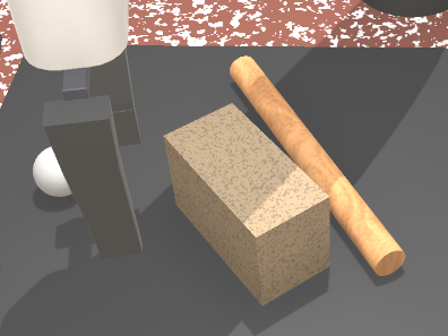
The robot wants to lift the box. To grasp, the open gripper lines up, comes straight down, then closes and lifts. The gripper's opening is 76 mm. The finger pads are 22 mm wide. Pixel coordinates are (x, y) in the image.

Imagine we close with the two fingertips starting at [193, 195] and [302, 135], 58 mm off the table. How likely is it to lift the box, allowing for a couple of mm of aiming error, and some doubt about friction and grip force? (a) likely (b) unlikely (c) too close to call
c
